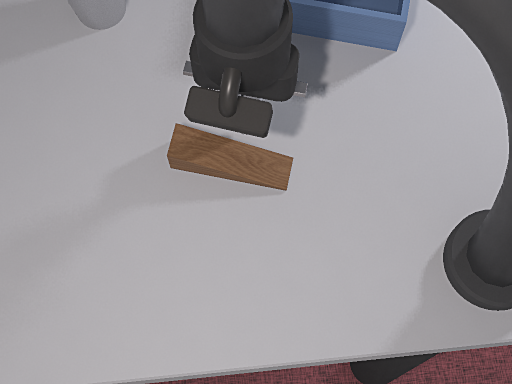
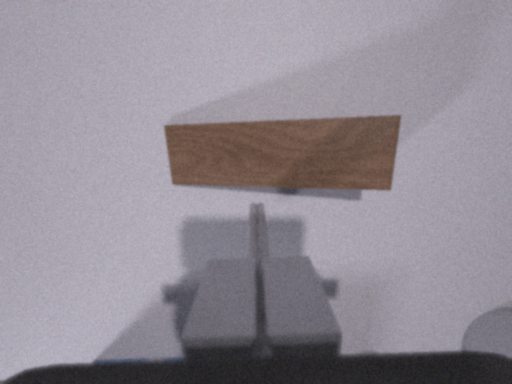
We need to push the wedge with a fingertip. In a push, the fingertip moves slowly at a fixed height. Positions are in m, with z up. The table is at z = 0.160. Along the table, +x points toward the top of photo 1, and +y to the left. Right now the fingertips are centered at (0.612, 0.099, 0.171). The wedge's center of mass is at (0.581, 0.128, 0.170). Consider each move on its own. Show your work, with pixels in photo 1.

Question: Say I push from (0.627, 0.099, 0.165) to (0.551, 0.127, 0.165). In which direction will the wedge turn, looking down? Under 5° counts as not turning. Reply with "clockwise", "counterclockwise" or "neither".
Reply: Center of mass: (215, 156)
Path: (247, 115) to (216, 187)
Looking along the push, its line passes 0.012 m left of the center of mass.
Pushing on the left turns it clockwise.
Answer: clockwise

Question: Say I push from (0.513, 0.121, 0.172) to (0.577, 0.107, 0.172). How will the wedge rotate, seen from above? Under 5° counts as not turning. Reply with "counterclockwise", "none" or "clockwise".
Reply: Center of mass: (215, 156)
Path: (222, 224) to (237, 159)
Looking along the push, its line passes 0.022 m right of the center of mass.
Pushing on the right turns it counterclockwise.
Answer: counterclockwise

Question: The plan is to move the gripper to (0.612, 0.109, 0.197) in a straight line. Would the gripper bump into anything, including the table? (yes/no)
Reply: Path of the gripper's tip: (246, 126) to (235, 113)
Height above the table: 0.011 m to 0.037 m
Nothing is in the way.
Answer: no

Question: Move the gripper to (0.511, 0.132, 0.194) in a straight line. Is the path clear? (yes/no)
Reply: Path of the gripper's tip: (246, 126) to (208, 218)
Height above the table: 0.011 m to 0.034 m
After 0.012 m, a finger hits the wedge at (243, 144).
Answer: no
